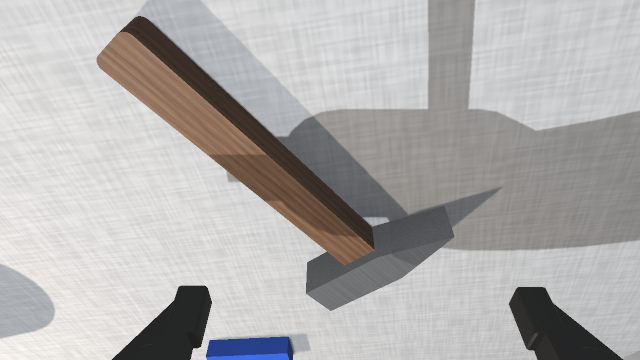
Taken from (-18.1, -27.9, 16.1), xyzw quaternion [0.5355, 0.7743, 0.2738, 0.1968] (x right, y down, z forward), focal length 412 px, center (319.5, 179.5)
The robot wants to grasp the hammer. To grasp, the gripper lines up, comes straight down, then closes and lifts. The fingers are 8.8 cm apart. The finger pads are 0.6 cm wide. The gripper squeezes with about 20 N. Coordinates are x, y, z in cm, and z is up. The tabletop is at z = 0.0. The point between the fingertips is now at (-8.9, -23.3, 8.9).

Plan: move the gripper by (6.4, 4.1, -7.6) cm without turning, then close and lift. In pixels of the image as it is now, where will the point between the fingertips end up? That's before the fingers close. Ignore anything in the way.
(371, 257)

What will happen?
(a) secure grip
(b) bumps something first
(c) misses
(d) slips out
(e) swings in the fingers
a

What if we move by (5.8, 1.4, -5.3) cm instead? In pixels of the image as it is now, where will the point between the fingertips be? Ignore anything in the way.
(331, 274)

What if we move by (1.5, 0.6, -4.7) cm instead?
(350, 218)
